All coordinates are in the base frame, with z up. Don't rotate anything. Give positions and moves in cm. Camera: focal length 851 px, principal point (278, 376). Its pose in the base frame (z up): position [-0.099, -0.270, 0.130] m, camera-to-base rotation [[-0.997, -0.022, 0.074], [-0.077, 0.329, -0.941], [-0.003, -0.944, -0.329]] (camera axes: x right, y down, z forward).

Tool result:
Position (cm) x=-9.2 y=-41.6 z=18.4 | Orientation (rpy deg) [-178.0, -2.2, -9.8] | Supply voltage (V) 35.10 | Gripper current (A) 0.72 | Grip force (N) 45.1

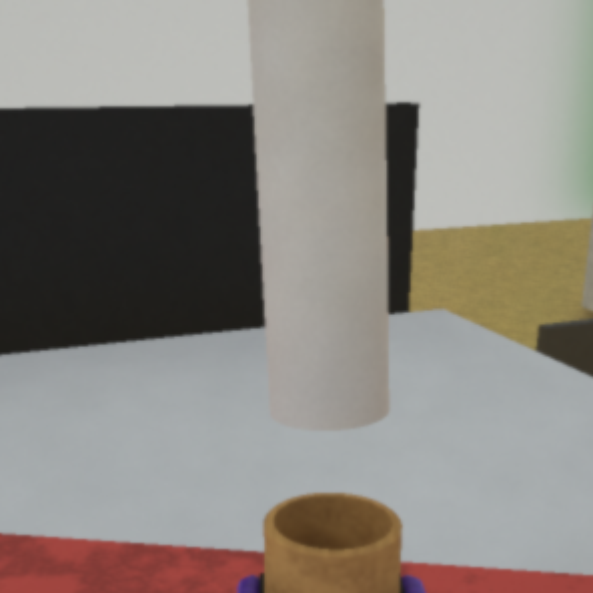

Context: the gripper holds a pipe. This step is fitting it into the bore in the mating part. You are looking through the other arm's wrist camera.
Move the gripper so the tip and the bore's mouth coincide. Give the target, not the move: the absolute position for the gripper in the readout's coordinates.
x=-9.3 y=-41.7 z=16.1
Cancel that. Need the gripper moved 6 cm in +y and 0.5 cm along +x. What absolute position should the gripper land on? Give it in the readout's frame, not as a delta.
x=-8.7 y=-35.6 z=18.4
